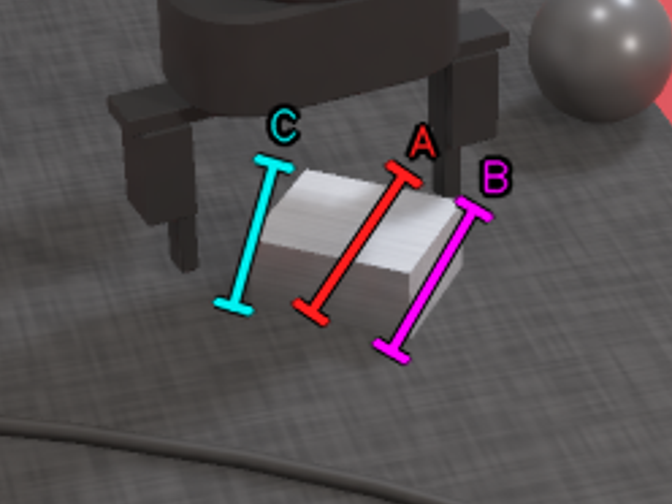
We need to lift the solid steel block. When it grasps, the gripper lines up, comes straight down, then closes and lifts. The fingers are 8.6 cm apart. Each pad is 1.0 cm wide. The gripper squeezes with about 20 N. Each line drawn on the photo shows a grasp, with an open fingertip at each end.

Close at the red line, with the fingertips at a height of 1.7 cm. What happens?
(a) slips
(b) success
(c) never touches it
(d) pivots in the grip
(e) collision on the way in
b
